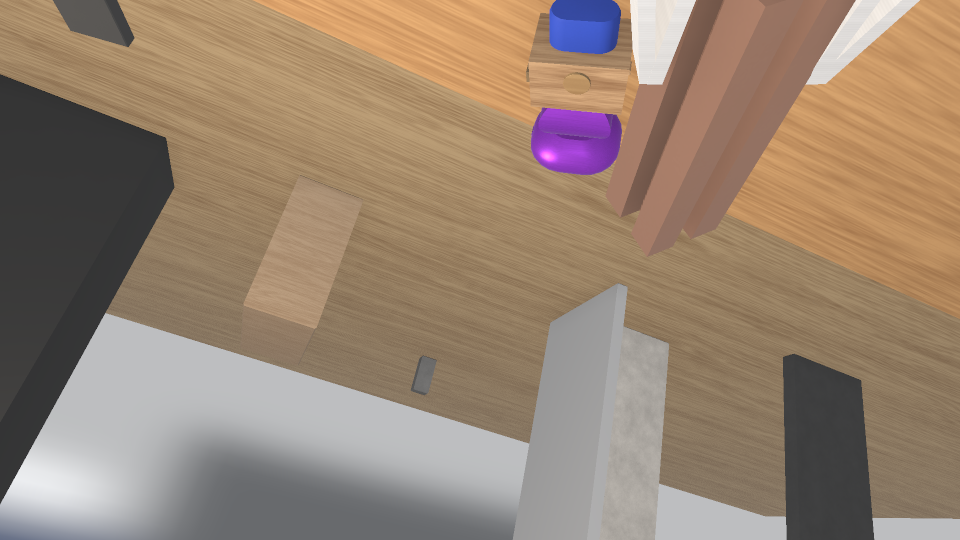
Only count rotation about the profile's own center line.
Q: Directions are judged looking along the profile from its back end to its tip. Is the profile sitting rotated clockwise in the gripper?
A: no
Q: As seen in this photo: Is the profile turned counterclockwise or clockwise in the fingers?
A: counterclockwise
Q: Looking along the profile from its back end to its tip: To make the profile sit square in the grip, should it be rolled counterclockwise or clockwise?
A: clockwise
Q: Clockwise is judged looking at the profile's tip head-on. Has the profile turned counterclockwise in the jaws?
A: no
